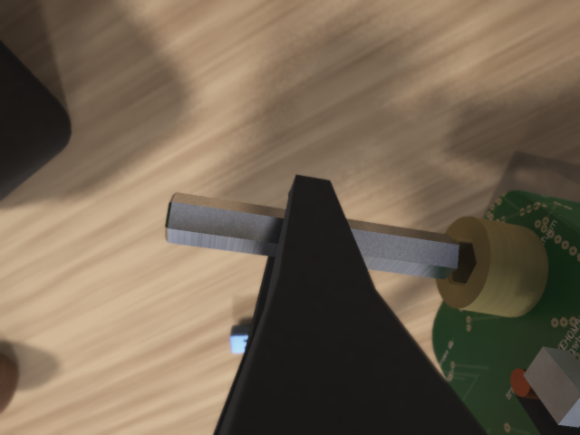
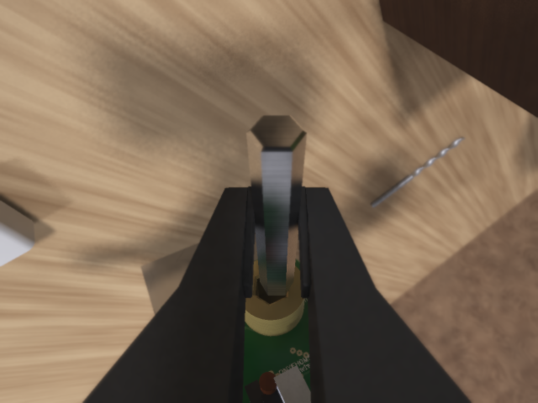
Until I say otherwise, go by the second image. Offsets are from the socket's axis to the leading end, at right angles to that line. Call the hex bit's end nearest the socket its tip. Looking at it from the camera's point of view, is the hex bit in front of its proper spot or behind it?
front
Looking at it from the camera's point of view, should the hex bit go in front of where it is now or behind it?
behind
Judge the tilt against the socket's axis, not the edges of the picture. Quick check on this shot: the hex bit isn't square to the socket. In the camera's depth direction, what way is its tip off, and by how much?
Away from the camera, 3.1°
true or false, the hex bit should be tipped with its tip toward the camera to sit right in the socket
true
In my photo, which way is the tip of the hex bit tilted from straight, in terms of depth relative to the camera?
Away from the camera
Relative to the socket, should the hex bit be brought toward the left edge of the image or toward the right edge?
It should be brought toward the left edge.
